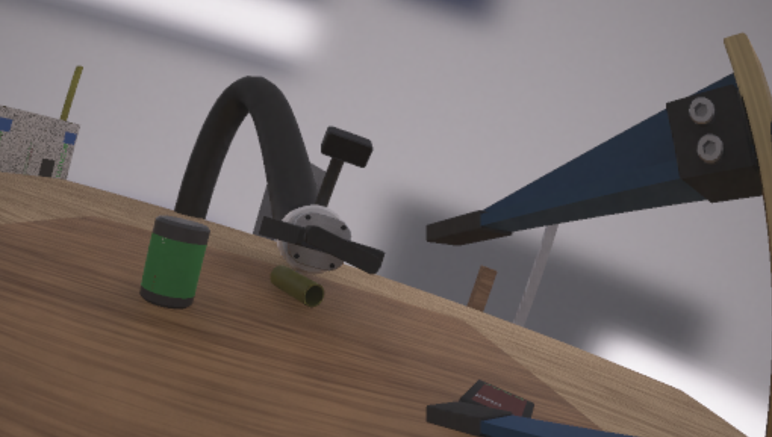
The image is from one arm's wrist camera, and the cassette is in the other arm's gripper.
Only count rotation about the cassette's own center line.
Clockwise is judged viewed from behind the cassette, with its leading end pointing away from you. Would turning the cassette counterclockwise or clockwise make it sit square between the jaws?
clockwise
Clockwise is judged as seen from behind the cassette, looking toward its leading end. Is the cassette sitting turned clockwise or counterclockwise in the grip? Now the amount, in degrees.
11° counterclockwise
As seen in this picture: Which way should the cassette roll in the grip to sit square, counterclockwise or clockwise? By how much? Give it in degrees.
11° counterclockwise
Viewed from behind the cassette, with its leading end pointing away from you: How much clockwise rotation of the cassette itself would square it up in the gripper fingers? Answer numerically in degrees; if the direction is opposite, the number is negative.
11
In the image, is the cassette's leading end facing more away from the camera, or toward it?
toward
